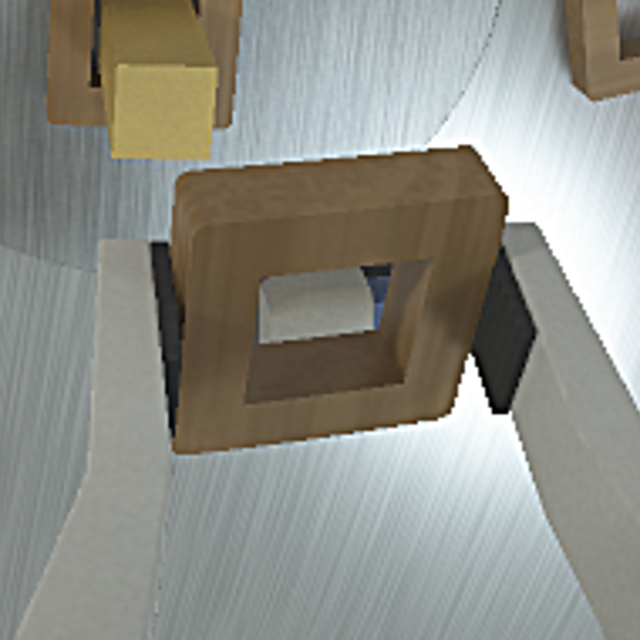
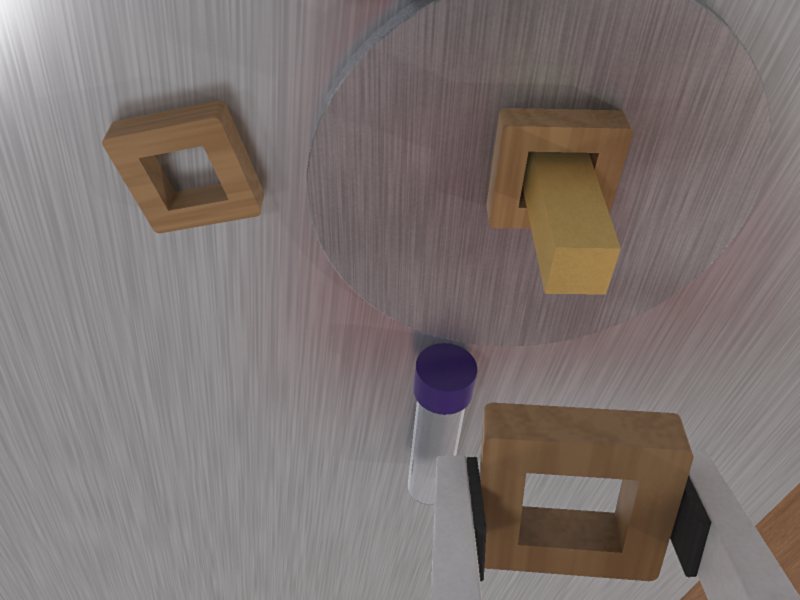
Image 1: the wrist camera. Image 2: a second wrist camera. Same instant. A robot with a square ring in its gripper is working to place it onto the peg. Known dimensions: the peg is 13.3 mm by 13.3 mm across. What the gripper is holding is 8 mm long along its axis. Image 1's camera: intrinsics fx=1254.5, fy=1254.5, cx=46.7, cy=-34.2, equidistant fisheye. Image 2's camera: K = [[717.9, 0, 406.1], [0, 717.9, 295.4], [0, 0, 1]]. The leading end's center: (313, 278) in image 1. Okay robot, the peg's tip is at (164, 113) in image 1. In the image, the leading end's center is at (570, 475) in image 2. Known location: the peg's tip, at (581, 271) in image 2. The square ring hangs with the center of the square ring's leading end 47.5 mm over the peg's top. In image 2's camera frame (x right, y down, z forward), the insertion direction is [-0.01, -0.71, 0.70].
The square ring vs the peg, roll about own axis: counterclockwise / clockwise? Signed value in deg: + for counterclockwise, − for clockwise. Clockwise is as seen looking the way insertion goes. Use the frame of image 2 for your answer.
+3

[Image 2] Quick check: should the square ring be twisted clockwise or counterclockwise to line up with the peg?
clockwise

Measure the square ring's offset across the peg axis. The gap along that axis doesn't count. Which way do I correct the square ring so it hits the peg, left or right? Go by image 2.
right

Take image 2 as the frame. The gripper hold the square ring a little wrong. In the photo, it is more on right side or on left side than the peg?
Left side

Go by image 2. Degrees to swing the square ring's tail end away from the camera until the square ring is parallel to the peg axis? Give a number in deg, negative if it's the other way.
+14

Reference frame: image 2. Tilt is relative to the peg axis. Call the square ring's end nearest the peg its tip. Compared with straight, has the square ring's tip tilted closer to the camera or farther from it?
Farther from the camera.
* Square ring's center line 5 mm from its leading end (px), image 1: (327, 312)
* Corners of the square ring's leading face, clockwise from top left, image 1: (174, 169), (479, 141), (425, 365), (156, 399)
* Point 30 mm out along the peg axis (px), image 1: (189, 212)
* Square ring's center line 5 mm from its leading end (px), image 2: (573, 498)
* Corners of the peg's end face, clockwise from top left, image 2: (555, 247), (620, 248), (605, 294), (544, 293)
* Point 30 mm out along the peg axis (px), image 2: (612, 385)
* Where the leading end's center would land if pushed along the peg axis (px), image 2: (531, 275)
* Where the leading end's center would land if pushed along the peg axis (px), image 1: (242, 105)
